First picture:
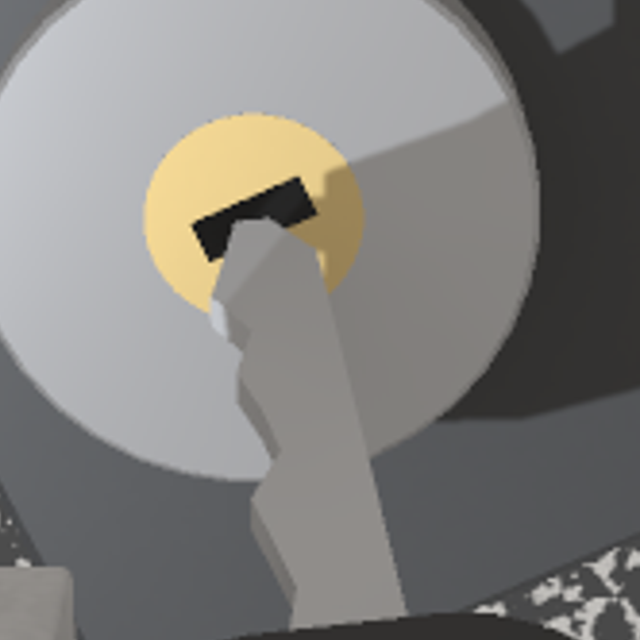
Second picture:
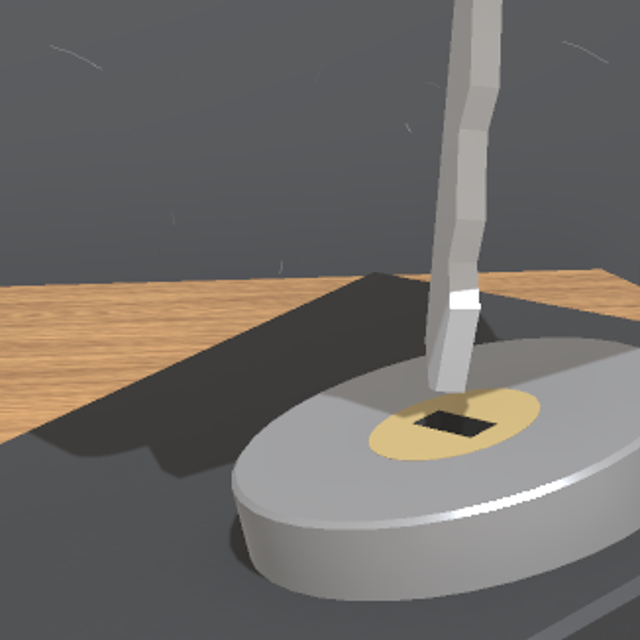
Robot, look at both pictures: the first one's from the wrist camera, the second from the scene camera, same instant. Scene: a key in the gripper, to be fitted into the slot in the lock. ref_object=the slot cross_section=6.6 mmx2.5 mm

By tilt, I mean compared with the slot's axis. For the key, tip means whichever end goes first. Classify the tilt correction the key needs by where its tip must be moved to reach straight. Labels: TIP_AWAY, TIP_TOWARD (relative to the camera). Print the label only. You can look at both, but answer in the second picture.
TIP_AWAY

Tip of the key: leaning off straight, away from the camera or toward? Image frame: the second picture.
Toward

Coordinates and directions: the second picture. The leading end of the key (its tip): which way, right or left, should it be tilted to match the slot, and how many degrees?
Right, 18°
